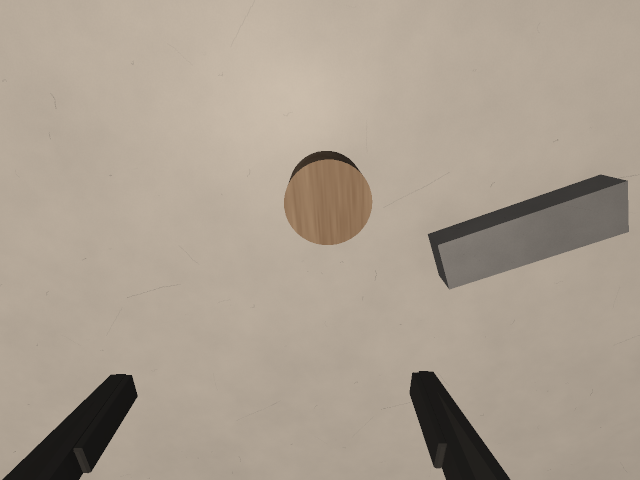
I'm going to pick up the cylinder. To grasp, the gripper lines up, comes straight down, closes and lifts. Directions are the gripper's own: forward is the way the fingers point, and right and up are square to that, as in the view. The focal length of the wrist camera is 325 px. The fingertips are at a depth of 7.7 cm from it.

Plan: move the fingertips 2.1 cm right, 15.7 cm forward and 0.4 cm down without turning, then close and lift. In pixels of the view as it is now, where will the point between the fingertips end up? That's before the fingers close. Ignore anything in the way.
[330, 209]

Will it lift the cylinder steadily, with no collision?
Yes.
